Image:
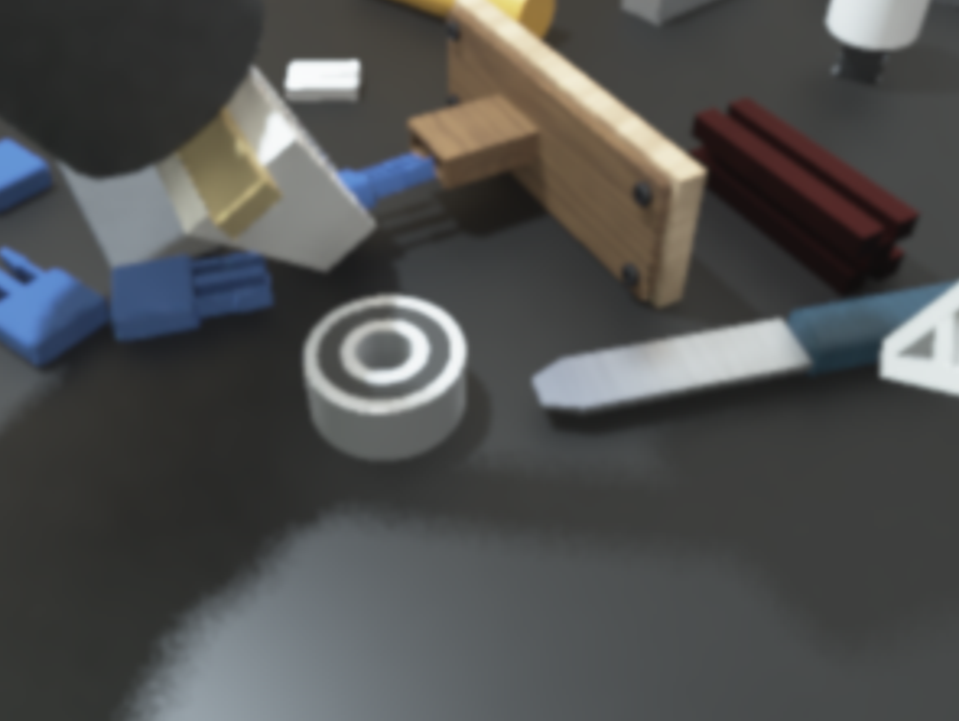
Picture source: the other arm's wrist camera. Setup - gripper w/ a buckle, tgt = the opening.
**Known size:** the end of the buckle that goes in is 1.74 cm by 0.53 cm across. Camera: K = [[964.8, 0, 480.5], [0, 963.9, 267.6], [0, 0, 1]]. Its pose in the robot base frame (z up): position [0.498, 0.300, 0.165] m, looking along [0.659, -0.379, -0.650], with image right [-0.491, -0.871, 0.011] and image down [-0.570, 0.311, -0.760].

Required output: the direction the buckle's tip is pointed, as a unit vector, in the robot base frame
[-0.02, -1.00, 0.07]

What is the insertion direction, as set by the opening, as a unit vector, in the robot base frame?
[0.00, -1.00, 0.00]

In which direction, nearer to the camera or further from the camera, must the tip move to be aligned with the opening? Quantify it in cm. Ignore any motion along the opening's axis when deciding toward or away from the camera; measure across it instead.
Unclear from this view: probably between 0.70 cm nearer and 0.40 cm further. A closer look or another angle would help.

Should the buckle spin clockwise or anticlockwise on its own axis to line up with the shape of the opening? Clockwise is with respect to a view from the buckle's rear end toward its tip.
Clockwise

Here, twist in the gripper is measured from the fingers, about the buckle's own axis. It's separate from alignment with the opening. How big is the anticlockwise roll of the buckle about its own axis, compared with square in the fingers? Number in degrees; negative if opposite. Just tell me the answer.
27

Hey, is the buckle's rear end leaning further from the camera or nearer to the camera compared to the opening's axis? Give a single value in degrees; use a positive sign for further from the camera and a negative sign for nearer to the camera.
3

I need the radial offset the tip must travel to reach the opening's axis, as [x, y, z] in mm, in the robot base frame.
[0.3, 0.0, 3.2]

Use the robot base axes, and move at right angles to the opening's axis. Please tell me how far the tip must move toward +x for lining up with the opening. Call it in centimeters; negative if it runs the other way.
0.03
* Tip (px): [424, 165]
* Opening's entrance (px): [426, 154]
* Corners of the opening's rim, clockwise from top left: [410, 127], [442, 161], [442, 182], [411, 147]
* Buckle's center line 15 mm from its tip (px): [373, 183]
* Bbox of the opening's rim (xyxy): [410, 127, 442, 182]
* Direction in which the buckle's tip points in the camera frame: [0.88, -0.35, 0.32]

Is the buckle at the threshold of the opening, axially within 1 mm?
Yes
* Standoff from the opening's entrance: 0.09 cm
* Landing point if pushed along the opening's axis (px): [426, 164]
